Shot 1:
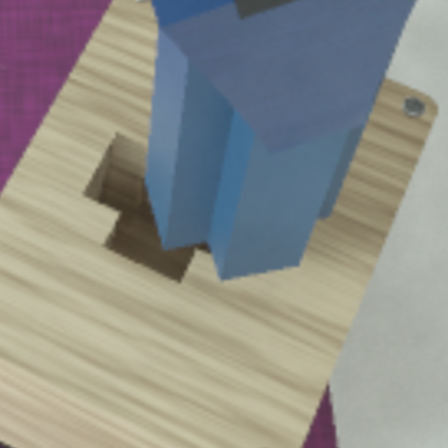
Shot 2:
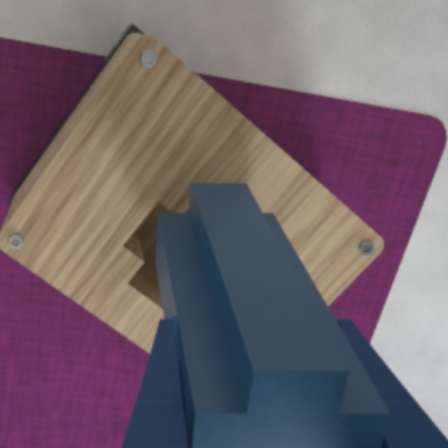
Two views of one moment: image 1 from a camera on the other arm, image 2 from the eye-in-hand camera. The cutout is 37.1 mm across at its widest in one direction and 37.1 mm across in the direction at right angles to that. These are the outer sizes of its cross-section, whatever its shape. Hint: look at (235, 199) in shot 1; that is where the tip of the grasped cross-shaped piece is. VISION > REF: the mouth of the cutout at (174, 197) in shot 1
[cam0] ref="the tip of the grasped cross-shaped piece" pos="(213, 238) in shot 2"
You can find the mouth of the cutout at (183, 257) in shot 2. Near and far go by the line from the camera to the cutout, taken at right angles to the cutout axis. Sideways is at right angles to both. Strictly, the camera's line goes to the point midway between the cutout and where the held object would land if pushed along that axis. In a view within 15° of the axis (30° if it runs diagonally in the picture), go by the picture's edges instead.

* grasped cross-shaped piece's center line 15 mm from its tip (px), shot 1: (243, 165)
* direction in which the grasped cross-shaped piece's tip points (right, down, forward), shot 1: [0.10, 0.46, 0.88]
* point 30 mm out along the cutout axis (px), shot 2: (196, 289)
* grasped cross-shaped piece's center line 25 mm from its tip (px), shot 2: (225, 273)
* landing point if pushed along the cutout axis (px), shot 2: (207, 228)
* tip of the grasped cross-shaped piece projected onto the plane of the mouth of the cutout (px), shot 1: (225, 221)
